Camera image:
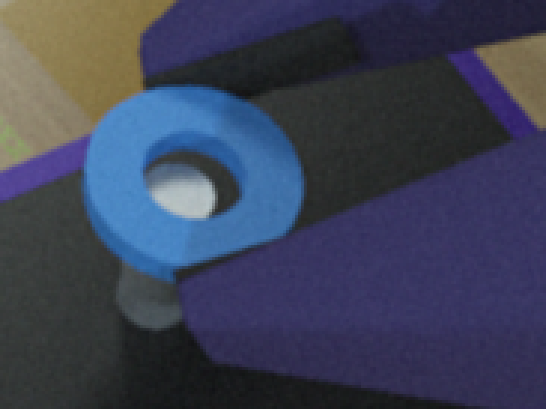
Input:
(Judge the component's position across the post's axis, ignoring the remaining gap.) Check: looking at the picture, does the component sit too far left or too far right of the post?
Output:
Too far right
